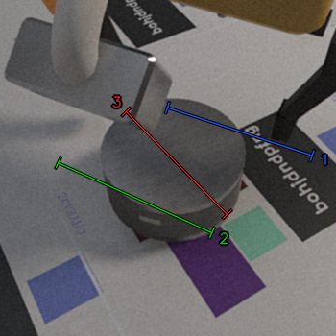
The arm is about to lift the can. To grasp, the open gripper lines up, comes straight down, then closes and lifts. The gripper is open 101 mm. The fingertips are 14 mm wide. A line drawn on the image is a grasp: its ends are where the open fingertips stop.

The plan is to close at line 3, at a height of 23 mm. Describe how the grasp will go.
It's held firmly, and lifts cleanly.
